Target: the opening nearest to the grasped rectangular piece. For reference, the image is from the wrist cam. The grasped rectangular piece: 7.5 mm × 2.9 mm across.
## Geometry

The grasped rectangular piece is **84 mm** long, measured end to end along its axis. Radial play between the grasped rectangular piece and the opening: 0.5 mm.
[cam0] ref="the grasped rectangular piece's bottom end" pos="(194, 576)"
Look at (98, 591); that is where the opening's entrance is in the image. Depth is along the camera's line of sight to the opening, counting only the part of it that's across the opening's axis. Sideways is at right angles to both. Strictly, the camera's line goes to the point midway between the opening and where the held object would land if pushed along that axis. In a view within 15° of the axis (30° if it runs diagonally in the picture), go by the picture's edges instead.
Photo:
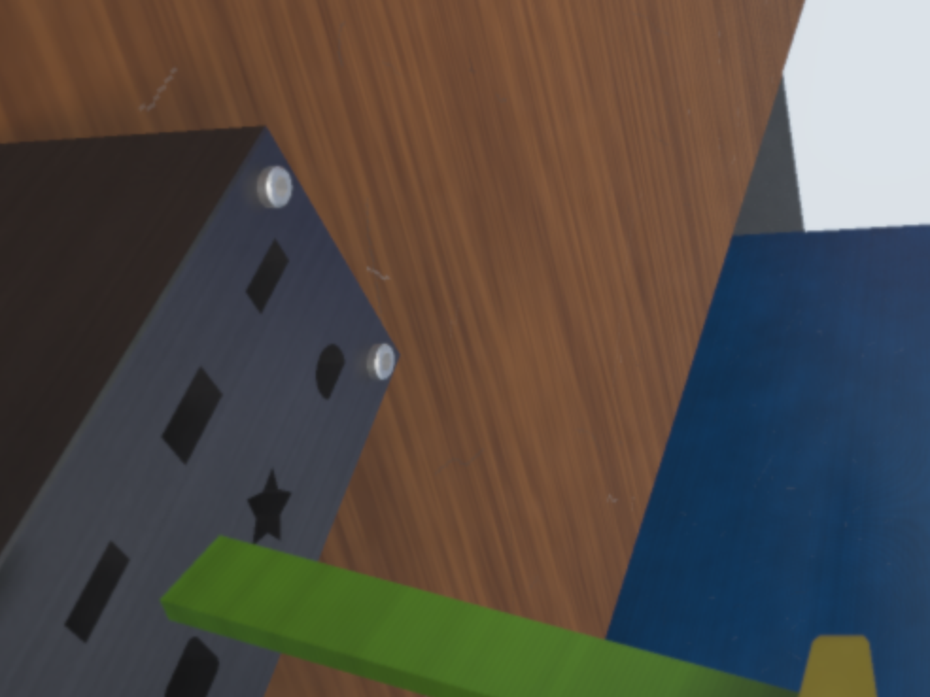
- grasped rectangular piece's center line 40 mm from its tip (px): (567, 682)
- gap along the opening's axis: 10.4 mm
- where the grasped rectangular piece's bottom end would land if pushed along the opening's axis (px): (92, 580)
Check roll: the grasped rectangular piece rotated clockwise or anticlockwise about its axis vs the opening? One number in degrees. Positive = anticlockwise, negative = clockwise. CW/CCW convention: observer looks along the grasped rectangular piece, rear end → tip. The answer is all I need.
-11
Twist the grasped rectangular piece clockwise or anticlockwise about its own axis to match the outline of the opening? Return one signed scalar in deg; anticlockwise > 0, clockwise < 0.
11
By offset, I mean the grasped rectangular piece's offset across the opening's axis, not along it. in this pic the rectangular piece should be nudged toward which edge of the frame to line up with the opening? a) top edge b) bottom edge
b
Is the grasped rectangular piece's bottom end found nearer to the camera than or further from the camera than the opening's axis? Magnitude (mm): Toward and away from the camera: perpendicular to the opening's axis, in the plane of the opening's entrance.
nearer, 1.1 mm
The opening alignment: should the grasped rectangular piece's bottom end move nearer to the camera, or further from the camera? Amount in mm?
further, 1.1 mm
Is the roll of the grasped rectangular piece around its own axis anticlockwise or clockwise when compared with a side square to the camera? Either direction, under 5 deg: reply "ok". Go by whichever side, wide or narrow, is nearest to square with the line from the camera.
clockwise
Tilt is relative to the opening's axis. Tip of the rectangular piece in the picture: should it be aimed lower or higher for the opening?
lower
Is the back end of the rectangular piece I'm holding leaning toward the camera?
Yes.
